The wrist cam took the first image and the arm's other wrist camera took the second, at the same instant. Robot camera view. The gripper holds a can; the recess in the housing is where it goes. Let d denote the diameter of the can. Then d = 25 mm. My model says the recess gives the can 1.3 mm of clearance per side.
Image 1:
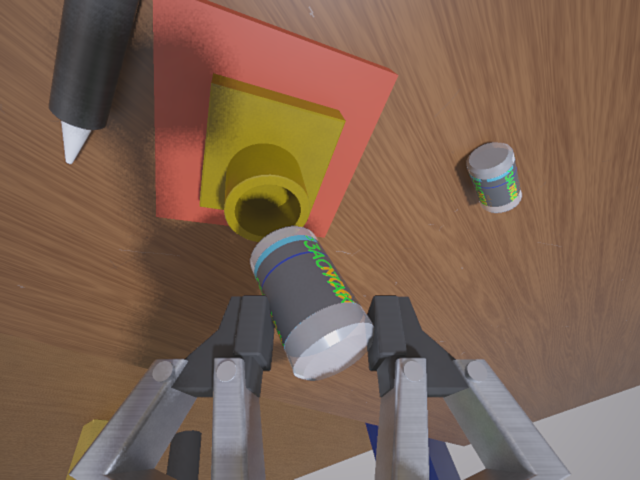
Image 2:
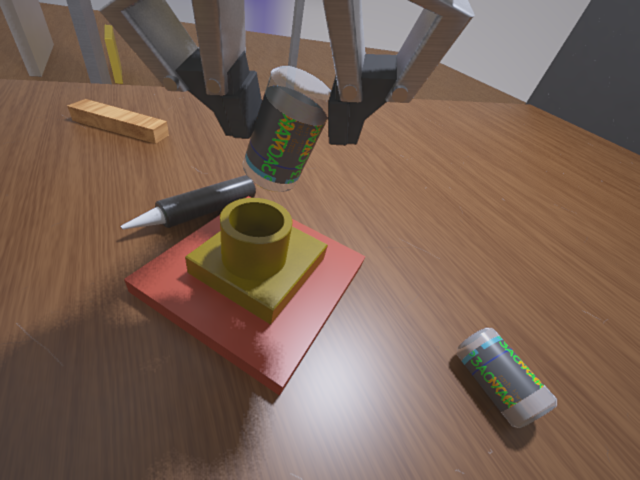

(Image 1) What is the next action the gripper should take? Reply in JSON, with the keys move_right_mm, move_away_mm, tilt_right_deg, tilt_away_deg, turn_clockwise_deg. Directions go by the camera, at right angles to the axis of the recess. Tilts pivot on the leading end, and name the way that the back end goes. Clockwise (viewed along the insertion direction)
{"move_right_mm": -3.6, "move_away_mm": 1.7, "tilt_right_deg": -14, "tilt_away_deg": -1, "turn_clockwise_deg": 0}
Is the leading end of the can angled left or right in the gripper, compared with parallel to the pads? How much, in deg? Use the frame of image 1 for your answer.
25 deg left
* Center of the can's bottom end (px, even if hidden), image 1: [283, 250]
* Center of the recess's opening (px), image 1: [268, 212]
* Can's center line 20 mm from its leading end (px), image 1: [305, 292]
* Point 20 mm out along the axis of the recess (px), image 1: [272, 245]
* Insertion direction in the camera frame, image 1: [-0.19, -0.68, 0.71]
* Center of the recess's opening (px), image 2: [257, 218]
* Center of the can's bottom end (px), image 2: [269, 175]
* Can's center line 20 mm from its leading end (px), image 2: [284, 138]
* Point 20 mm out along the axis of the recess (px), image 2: [259, 184]
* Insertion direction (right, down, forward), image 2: [-0.19, 0.72, 0.66]
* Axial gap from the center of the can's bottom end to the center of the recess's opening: 25.0 mm
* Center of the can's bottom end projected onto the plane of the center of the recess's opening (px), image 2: [265, 218]
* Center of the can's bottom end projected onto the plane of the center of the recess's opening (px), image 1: [276, 208]
